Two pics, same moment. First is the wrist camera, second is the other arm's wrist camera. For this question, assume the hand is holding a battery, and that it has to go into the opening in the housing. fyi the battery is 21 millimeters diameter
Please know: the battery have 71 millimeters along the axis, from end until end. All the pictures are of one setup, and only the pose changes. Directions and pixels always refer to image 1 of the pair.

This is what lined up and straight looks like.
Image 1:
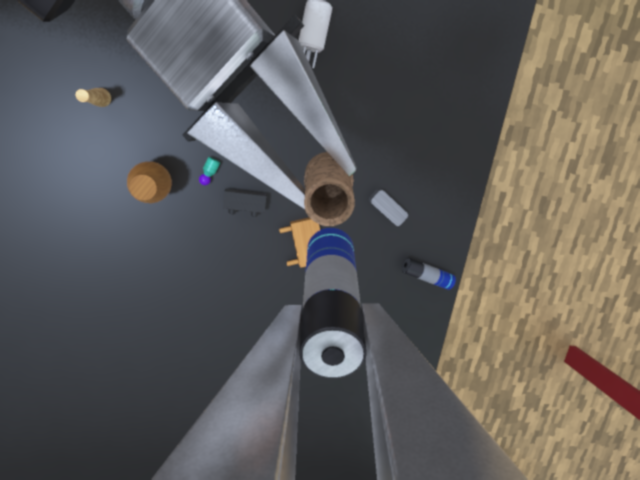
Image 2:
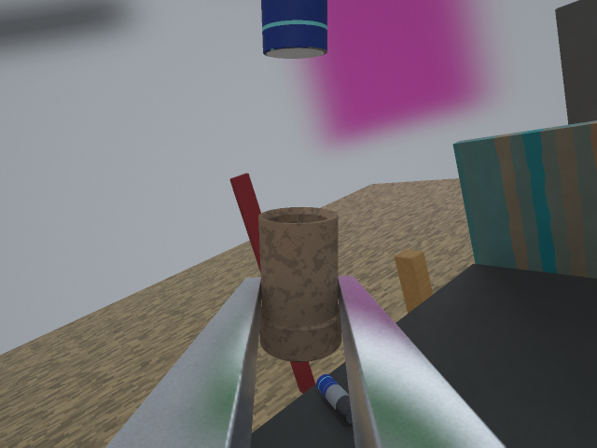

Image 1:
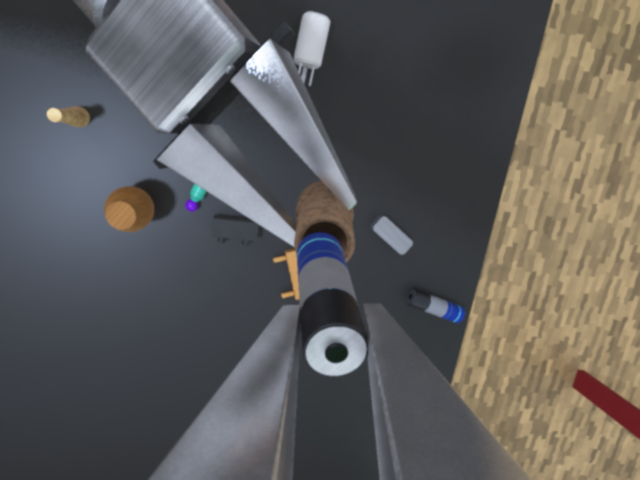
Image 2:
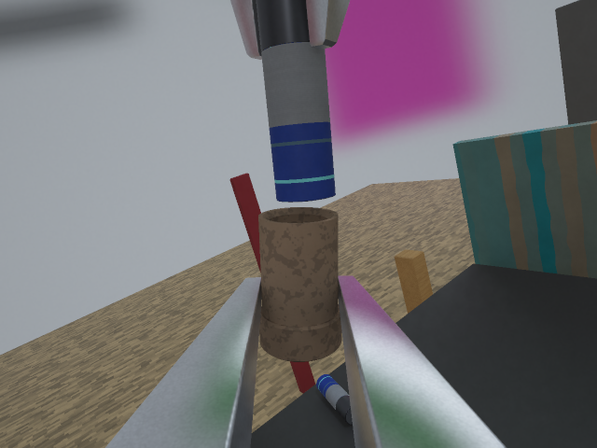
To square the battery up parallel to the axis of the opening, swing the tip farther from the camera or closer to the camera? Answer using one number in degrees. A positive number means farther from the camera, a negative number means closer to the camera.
-1
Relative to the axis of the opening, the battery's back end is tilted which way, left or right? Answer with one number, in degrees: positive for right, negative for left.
5
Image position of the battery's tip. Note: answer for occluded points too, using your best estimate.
[319, 253]

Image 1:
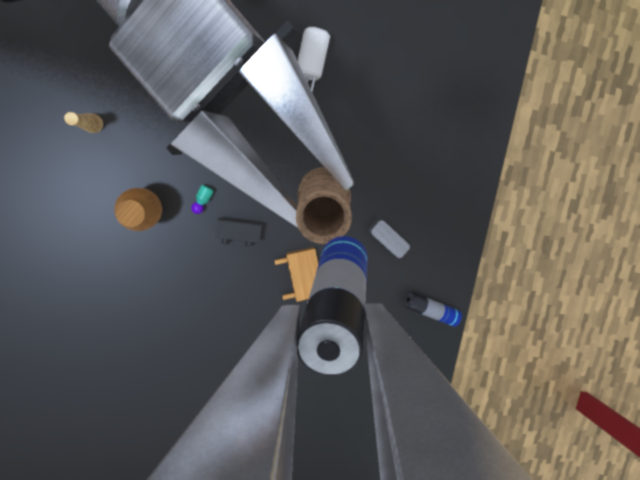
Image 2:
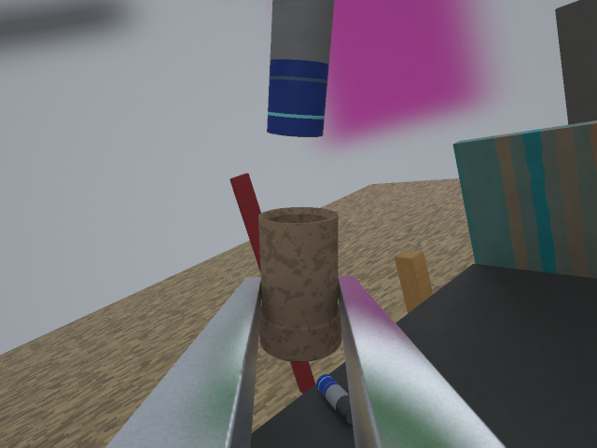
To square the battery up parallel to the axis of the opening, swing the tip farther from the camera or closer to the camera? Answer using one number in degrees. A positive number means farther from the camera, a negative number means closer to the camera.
0
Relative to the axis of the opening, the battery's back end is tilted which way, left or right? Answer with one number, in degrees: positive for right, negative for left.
-6
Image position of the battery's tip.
[344, 257]

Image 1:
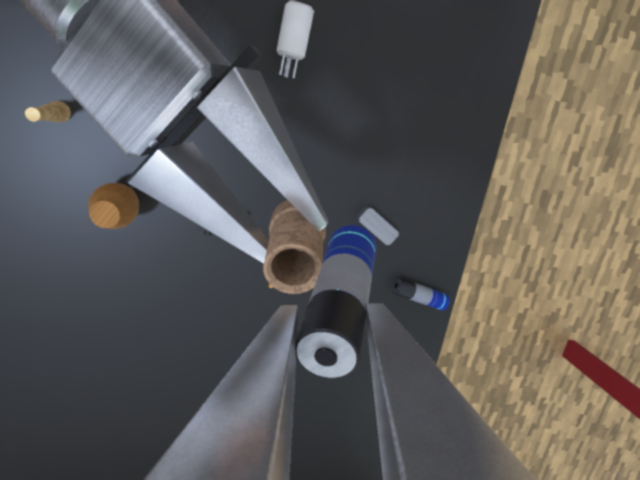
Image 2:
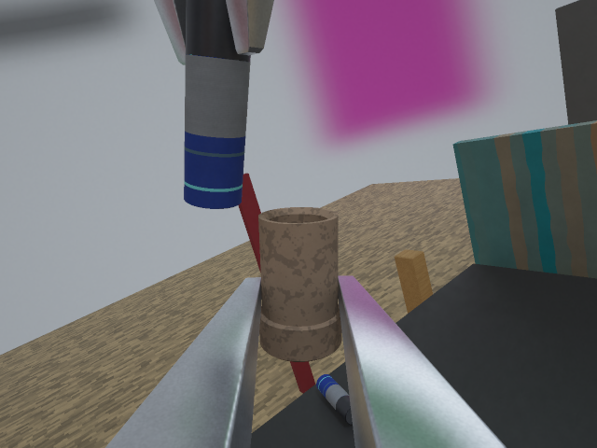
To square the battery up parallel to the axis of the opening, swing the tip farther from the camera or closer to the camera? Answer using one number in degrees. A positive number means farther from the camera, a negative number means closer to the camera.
0
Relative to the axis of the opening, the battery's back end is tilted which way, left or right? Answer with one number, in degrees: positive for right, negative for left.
-10
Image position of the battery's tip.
[352, 245]

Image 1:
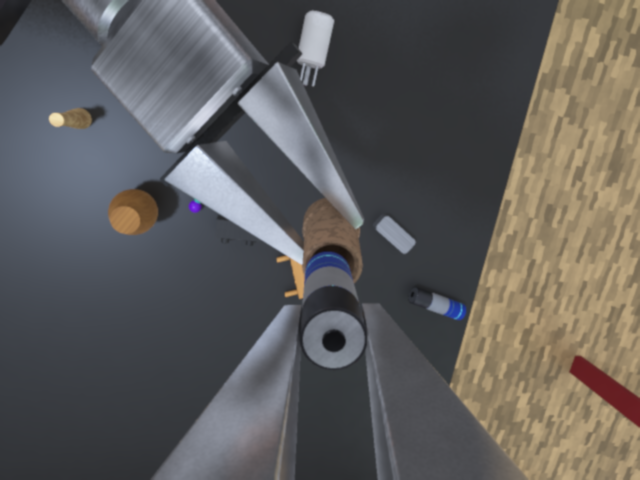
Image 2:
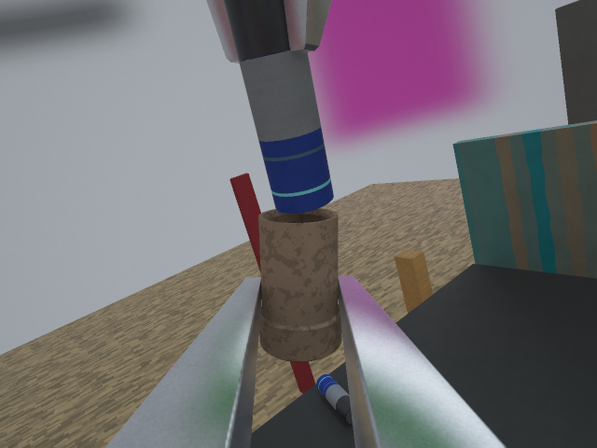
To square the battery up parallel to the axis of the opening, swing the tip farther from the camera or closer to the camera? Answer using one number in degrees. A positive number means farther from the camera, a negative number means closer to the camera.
-15
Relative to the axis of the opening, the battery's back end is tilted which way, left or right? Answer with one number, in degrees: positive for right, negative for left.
2
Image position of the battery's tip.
[327, 273]

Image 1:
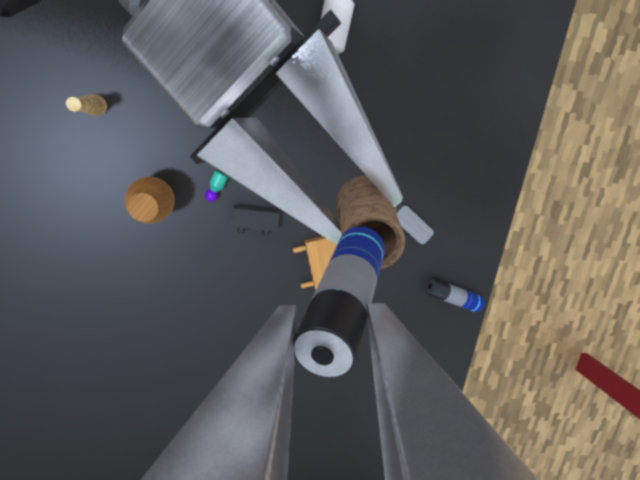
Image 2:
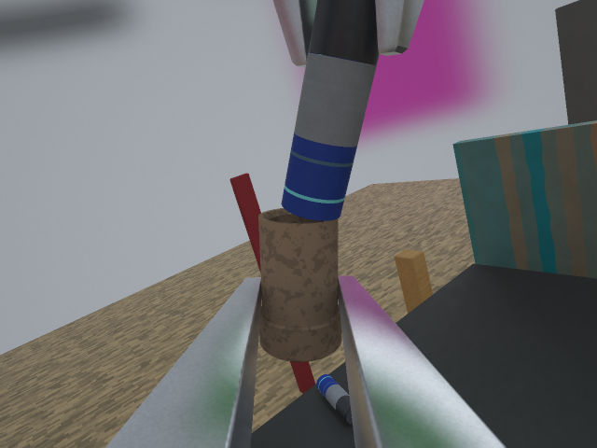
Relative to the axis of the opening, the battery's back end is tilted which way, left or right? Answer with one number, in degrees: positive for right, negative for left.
-14
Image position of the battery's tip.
[361, 247]
